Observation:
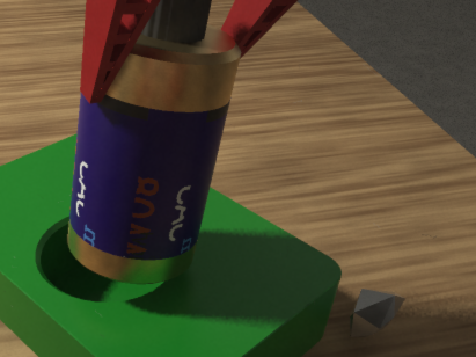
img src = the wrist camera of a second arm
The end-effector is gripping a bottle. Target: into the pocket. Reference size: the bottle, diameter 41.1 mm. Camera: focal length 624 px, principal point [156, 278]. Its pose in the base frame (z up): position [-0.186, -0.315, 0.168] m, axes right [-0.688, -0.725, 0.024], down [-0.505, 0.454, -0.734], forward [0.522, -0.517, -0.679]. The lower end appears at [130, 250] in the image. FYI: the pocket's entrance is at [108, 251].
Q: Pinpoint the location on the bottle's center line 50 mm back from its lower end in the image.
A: [154, 102]
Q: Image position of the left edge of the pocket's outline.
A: [40, 252]
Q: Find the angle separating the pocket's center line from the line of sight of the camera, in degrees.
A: 50°
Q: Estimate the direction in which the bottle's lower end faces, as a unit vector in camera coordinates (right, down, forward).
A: [-0.16, 0.80, 0.58]
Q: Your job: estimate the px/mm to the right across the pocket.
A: 2.9
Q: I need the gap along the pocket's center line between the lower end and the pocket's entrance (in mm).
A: 7 mm
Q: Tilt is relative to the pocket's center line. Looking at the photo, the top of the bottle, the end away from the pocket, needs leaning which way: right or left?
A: left
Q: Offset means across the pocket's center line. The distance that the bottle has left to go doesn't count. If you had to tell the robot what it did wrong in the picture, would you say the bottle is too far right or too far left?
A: I'd say it's too far right.
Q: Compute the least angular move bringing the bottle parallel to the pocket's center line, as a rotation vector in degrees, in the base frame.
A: [-10, 0, 0]
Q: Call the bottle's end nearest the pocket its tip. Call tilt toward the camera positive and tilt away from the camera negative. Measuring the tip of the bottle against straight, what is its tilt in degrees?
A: +6°
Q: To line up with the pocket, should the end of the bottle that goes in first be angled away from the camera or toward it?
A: away
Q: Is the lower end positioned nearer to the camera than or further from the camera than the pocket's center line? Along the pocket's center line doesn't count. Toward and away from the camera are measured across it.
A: nearer
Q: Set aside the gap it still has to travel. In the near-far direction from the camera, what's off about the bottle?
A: It's too near the camera.
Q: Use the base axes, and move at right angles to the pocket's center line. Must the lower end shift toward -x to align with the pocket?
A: no
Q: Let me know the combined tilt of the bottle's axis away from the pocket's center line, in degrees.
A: 10°
